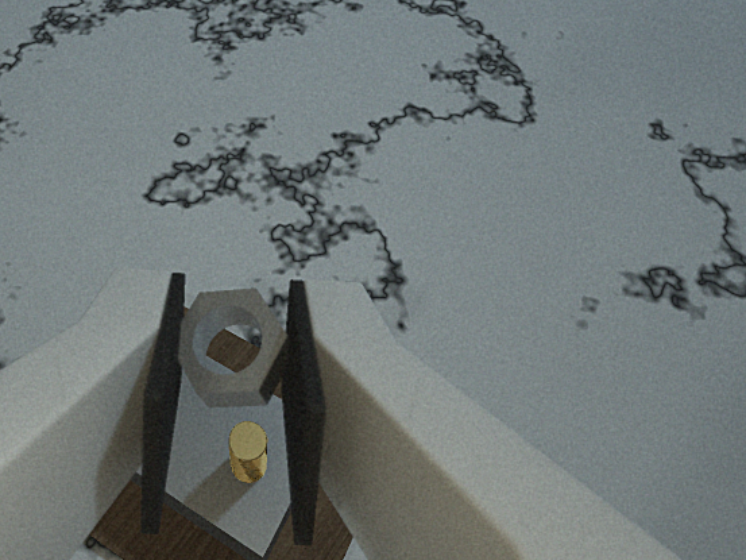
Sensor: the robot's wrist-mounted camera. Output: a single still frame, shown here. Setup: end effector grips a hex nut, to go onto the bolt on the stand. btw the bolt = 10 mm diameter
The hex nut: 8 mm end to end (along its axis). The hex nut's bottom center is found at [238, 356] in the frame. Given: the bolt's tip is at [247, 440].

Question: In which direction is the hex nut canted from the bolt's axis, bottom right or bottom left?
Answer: Right
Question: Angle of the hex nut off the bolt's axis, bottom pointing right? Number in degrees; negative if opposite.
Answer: +10
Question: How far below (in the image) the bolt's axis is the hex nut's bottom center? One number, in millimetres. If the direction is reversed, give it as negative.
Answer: +7
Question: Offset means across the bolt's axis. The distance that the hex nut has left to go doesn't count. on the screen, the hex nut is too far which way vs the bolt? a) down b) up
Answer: a
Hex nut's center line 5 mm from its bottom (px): [231, 346]
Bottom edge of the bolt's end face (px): [248, 460]
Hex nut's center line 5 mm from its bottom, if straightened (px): [237, 344]
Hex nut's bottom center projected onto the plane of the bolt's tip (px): [242, 471]
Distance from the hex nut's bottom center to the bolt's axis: 7 mm
